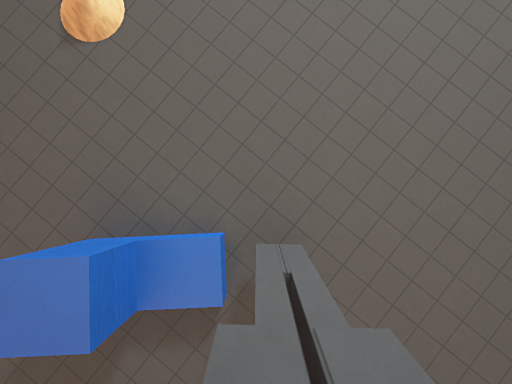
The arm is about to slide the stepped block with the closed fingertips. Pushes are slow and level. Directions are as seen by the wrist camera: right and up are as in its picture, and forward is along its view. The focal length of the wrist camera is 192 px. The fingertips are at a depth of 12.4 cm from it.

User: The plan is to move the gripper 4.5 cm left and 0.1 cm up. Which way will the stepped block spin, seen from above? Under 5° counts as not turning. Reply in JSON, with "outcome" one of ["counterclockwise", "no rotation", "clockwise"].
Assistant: {"outcome": "no rotation"}
